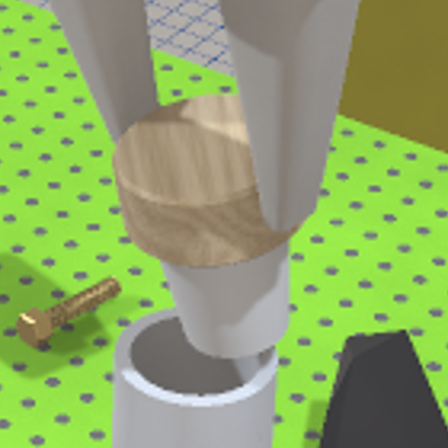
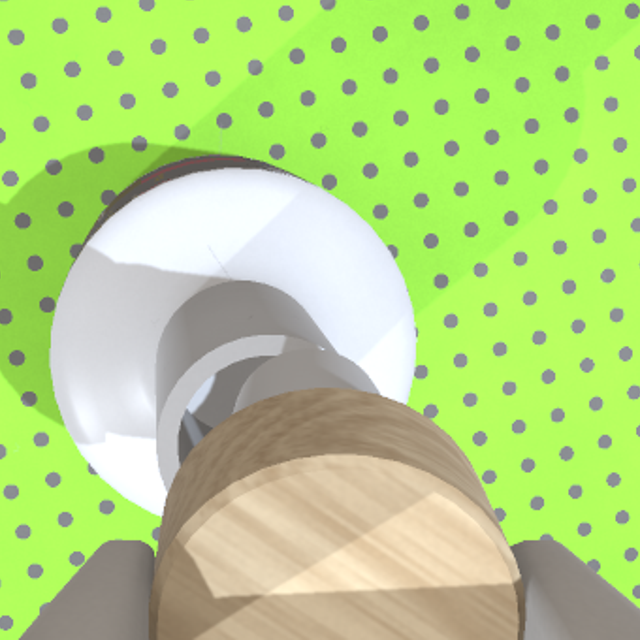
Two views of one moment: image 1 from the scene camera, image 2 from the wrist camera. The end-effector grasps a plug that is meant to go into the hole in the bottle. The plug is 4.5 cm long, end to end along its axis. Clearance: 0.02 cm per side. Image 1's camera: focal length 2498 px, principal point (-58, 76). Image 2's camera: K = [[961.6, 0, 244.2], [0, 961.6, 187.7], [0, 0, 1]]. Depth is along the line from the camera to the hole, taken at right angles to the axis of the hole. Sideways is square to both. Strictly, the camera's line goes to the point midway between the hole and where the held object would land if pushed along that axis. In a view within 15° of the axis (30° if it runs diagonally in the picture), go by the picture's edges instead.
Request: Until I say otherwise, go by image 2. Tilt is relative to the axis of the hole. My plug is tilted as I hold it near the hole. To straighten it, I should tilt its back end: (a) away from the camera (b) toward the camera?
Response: b
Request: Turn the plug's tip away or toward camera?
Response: away
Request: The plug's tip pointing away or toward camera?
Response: toward
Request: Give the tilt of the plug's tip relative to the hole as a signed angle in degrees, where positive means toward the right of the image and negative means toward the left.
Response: +8°
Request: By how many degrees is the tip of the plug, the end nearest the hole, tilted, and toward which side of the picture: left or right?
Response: 8° to the right
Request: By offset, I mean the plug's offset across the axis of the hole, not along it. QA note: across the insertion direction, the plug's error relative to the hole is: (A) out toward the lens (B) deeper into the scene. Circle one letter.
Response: A
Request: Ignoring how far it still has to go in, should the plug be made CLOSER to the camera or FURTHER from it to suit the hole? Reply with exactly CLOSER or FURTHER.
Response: FURTHER
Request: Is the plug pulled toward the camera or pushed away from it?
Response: pulled
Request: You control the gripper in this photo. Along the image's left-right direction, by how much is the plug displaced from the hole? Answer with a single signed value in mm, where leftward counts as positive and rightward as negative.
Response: -7.1 mm
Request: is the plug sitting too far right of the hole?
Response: yes
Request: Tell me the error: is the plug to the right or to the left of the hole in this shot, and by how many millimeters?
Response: To the right, 7.1 millimeters
